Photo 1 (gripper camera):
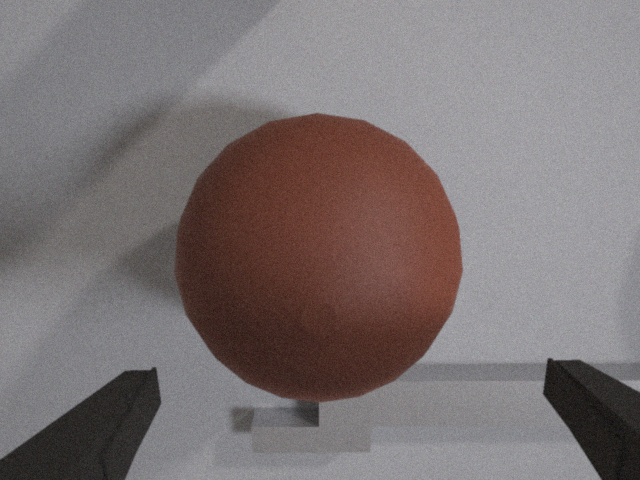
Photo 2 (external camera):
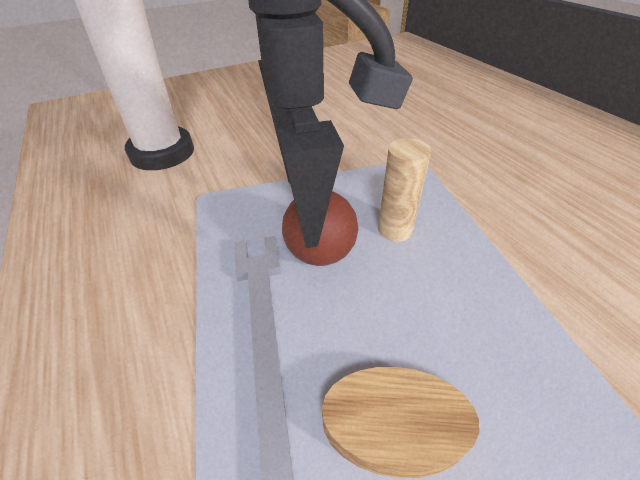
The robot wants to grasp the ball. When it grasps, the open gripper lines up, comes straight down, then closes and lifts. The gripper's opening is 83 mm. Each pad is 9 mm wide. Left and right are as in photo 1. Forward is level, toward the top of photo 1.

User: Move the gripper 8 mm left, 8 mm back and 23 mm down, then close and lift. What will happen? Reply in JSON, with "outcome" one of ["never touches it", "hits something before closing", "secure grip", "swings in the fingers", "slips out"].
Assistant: {"outcome": "slips out"}

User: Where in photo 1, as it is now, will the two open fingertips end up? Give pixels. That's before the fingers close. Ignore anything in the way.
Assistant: (159, 360) and (470, 352)
